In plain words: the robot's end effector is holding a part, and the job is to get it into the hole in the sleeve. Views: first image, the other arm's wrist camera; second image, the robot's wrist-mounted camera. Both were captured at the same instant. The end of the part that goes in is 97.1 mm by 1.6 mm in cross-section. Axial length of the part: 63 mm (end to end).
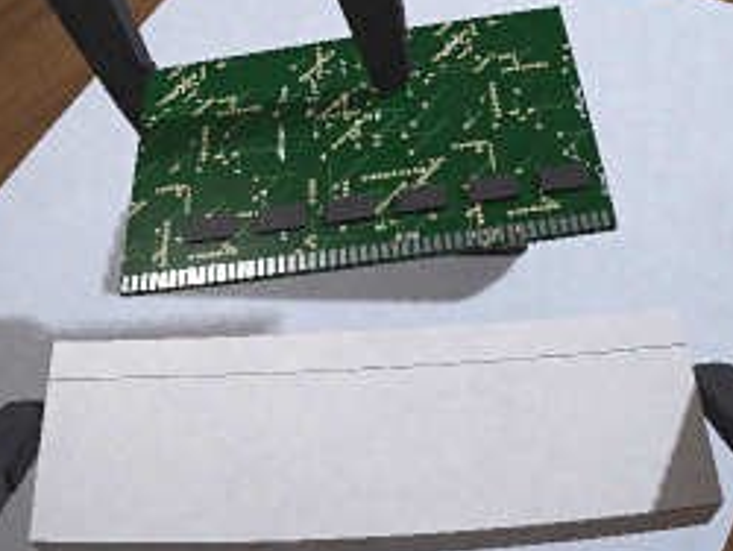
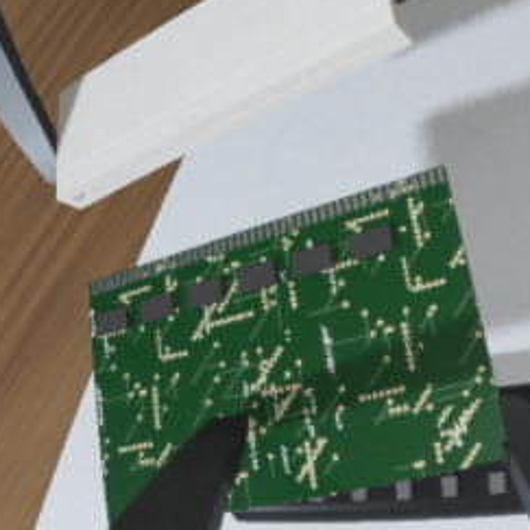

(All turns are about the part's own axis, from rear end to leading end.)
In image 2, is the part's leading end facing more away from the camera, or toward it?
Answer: Away
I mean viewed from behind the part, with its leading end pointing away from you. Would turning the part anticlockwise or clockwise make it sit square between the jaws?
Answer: Clockwise
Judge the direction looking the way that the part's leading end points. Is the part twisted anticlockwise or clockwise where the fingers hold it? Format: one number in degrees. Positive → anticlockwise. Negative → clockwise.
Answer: +20
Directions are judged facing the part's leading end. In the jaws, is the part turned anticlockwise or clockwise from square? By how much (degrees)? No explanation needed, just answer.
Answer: Clockwise, 20°
